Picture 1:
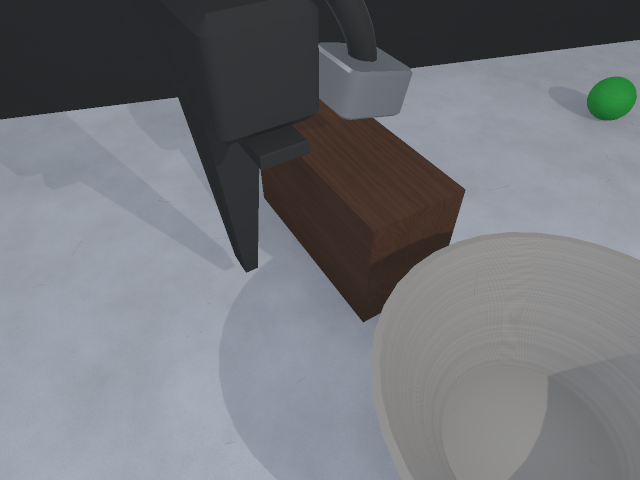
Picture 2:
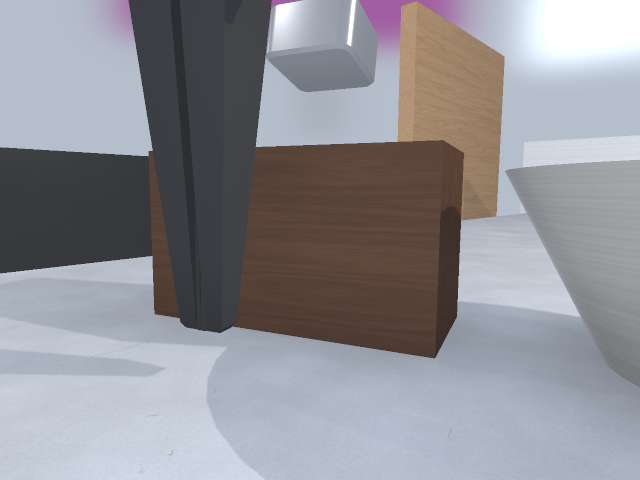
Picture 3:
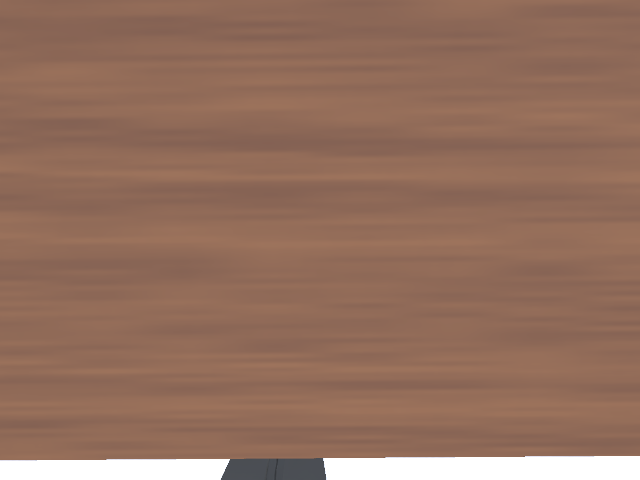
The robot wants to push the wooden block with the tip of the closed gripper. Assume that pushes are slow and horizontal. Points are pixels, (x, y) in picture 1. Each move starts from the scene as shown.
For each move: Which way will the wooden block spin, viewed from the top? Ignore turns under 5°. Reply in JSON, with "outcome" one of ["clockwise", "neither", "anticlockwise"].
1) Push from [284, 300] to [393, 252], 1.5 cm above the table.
{"outcome": "anticlockwise"}
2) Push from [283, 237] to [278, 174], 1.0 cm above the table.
{"outcome": "clockwise"}
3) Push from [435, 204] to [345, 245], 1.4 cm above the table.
{"outcome": "clockwise"}
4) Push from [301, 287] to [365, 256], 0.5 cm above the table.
{"outcome": "anticlockwise"}
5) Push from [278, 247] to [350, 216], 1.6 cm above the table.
{"outcome": "neither"}
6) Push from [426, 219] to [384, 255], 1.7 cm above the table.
{"outcome": "clockwise"}
